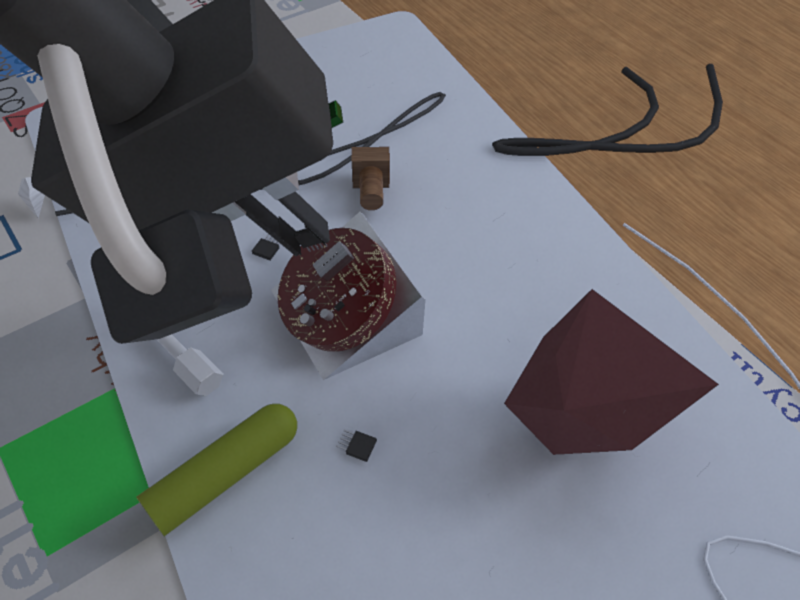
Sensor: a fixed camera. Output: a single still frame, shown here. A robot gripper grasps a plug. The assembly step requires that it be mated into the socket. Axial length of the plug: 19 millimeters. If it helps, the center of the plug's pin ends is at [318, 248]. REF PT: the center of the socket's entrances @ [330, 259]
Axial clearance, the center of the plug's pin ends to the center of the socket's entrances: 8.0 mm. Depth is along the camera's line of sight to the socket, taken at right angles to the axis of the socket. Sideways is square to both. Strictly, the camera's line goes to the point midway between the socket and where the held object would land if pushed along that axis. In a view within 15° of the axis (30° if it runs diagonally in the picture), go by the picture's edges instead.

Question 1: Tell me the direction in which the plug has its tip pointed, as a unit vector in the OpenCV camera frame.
[0.27, 0.48, 0.84]

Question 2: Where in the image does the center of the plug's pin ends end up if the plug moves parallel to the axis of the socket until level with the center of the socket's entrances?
[325, 253]

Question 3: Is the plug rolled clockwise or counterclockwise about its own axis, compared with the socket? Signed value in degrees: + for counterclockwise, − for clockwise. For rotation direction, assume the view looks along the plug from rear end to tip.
-21

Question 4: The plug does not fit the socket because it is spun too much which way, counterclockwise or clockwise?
clockwise

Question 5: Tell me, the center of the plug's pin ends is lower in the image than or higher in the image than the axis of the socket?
higher

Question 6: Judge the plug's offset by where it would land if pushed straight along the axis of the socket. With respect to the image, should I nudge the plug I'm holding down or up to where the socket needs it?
down

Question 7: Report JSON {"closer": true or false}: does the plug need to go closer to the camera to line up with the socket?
{"closer": true}

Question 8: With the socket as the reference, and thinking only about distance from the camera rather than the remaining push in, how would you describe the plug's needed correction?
Closer to the camera

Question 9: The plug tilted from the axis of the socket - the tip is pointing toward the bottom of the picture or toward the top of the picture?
down

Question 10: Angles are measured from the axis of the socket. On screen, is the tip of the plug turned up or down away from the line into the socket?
down
